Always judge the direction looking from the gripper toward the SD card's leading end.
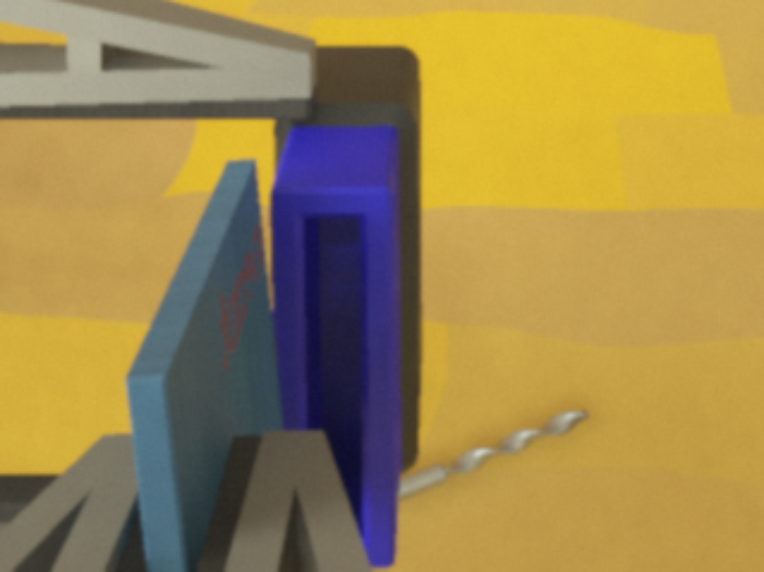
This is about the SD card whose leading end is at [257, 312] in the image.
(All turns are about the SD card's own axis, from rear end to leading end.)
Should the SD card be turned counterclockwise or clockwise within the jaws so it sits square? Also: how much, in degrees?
4° clockwise
